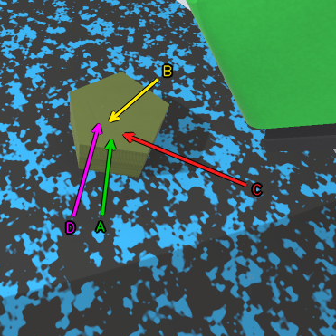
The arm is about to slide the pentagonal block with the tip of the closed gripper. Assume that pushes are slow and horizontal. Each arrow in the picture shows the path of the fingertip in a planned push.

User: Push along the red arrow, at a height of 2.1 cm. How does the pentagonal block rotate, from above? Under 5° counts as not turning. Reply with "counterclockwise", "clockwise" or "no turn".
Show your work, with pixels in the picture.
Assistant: The push goes from (245, 184) to (125, 134).
In the picture, it goes mostly left.
The center of mass is at (114, 125). Projected to the push's height, it's at (116, 117).
The push's line passes below the center of mass.
Pushing left, below the center of mass, turns it clockwise.
Answer: clockwise
